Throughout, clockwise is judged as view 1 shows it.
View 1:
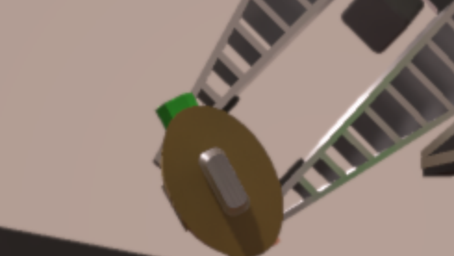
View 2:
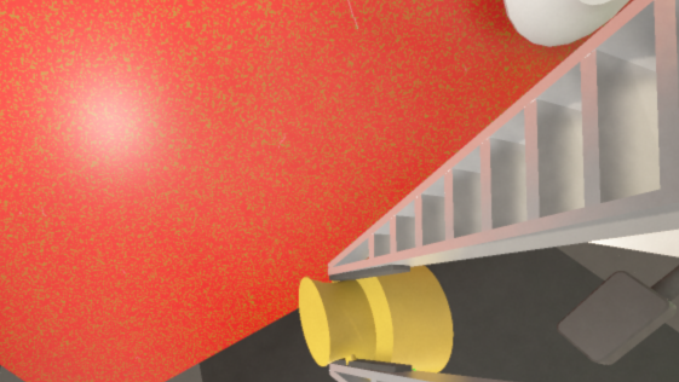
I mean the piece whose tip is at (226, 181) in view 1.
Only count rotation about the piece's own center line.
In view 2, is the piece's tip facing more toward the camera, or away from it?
Away
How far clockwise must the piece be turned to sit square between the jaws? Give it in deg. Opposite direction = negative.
-19
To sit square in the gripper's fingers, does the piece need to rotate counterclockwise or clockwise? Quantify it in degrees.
Counterclockwise, 19°
